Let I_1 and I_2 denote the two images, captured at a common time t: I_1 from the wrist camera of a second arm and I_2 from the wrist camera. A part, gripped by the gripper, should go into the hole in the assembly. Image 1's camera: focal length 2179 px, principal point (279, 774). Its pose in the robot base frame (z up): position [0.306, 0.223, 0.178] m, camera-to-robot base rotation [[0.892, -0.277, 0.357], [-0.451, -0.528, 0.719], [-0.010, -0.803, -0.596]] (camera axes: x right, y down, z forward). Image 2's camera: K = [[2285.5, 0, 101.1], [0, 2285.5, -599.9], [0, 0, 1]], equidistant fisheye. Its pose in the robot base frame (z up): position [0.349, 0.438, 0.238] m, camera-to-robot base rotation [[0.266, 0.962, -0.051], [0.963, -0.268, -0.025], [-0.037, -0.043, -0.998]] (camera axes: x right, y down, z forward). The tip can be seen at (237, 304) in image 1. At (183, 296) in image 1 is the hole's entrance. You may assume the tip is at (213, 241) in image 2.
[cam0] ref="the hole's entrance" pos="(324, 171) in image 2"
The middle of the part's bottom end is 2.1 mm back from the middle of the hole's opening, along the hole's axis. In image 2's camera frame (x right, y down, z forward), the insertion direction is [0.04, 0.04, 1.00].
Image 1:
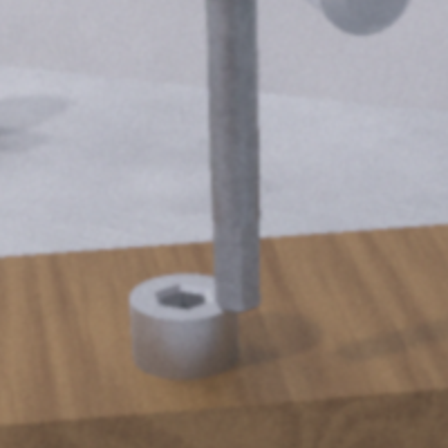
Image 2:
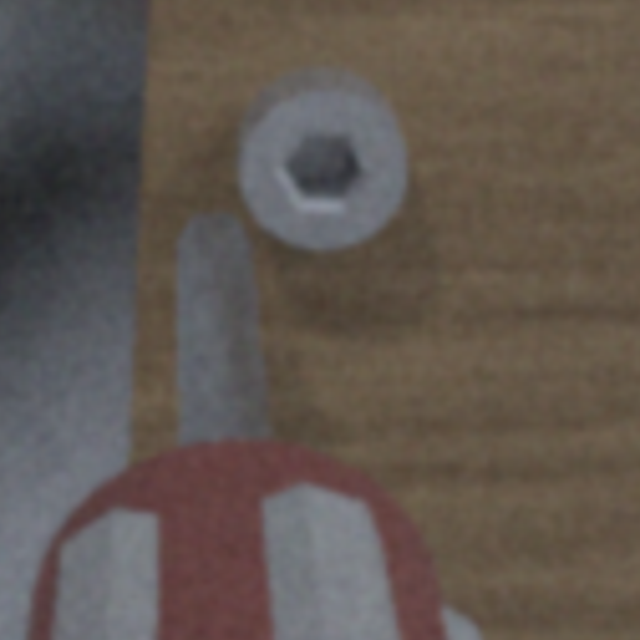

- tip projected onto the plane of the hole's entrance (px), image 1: (238, 322)
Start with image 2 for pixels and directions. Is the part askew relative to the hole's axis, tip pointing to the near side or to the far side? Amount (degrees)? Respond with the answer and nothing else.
0 degrees
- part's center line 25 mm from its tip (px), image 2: (221, 366)
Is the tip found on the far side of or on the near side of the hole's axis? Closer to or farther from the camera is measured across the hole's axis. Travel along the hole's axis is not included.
far side
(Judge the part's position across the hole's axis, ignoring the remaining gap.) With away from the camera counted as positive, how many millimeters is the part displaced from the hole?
3.8 mm
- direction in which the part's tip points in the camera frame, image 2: [0.03, 0.04, 1.00]
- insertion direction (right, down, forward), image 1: [0.01, 0.80, 0.60]
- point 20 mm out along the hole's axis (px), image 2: (341, 258)
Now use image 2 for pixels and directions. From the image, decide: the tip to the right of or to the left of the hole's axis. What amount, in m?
left, 0.0086 m
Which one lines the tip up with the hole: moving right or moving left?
right
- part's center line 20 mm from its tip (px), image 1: (234, 127)
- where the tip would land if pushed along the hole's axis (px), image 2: (213, 232)
